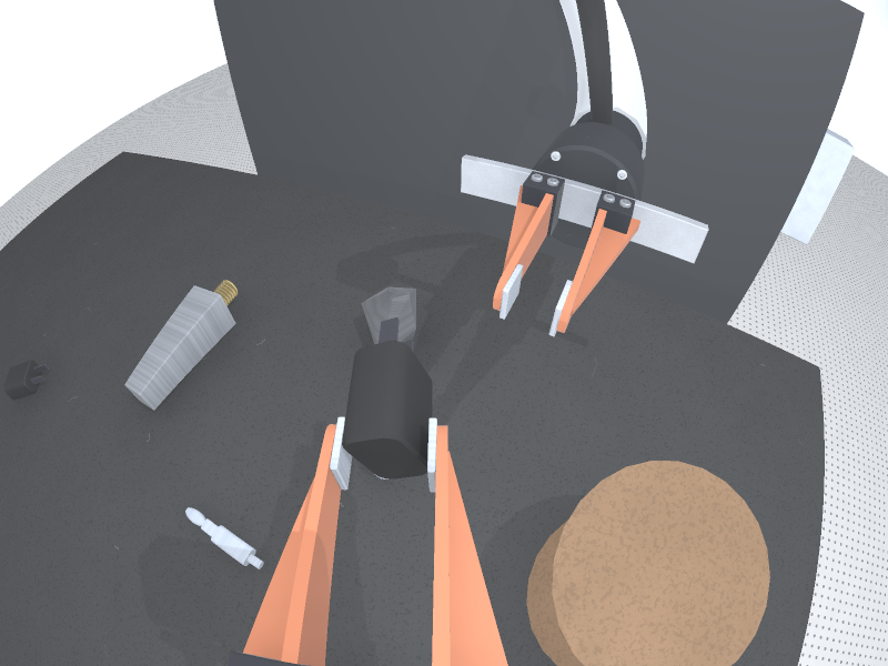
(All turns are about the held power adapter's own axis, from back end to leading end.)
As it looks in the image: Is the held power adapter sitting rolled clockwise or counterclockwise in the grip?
Counterclockwise
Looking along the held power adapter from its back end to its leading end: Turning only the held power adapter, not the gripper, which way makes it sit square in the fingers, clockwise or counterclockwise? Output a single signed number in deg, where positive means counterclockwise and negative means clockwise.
-19
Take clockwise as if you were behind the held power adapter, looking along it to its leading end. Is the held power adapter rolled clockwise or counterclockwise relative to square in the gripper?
Counterclockwise
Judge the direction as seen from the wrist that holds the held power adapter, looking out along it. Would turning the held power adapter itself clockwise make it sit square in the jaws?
Yes
